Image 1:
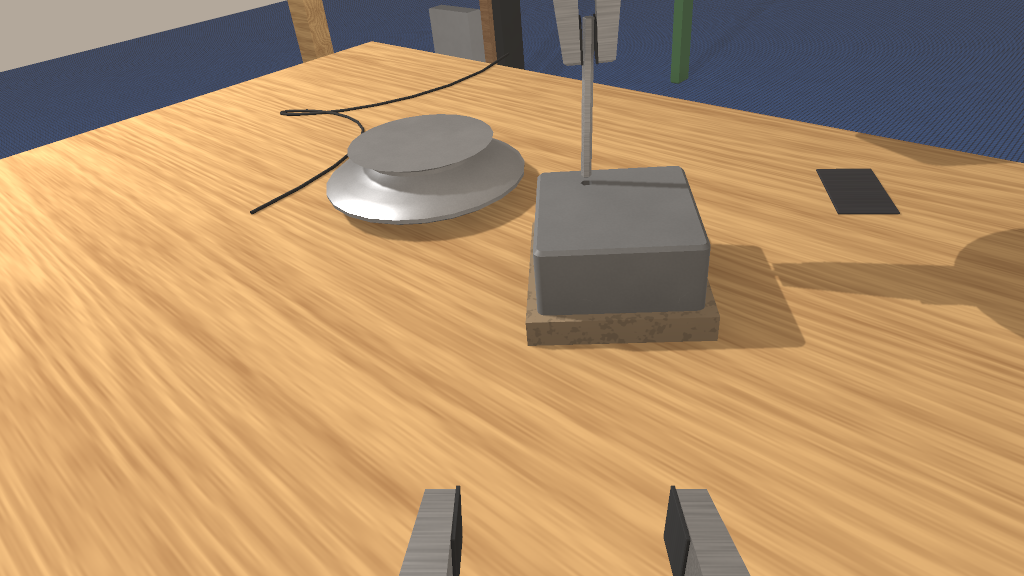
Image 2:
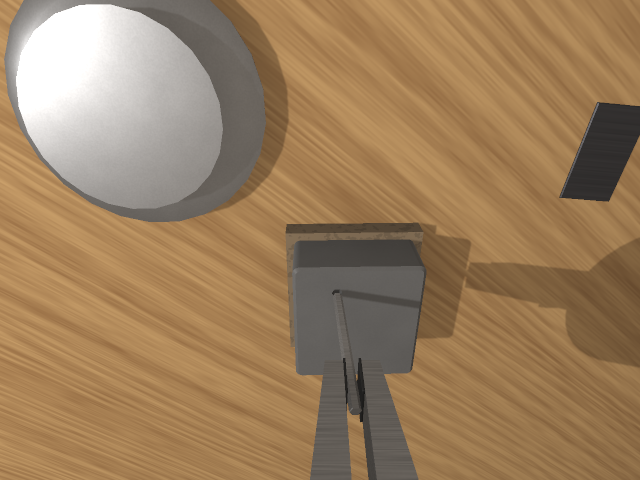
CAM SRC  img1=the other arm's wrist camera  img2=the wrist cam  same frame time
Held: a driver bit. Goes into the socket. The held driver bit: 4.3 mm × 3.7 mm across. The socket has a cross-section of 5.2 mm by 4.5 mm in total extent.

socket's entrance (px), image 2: (337, 293)
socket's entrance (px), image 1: (586, 182)
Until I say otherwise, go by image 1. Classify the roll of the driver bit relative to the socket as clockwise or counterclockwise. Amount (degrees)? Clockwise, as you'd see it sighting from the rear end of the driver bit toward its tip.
Unclear from this view: probably between 25° clockwise and 6° counterclockwise. A closer look or another angle would help.
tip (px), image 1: (586, 175)
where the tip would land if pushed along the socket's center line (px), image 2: (337, 292)
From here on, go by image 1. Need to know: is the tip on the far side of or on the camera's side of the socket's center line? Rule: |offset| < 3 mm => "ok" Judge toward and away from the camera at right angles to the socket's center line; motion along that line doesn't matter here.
ok
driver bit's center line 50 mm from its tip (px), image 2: (350, 380)
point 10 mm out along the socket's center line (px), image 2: (338, 306)
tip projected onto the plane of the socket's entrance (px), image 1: (586, 182)
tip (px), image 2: (337, 295)
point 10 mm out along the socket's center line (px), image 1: (586, 160)
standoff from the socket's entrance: 0.3 cm
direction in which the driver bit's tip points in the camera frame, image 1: [0.05, 0.82, 0.57]
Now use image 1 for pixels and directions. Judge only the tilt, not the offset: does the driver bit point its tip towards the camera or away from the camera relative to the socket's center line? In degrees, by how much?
away, 1°
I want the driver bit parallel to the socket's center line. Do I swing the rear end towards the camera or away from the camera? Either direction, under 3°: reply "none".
none
